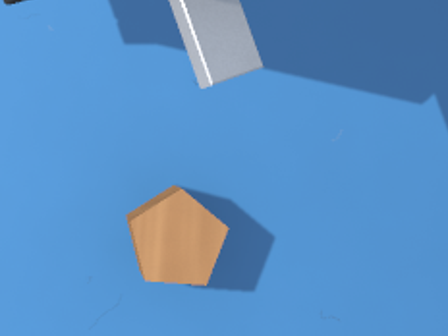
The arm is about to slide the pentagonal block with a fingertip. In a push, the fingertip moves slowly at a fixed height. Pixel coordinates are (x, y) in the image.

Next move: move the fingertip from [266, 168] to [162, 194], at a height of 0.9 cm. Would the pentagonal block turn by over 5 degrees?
Yes.
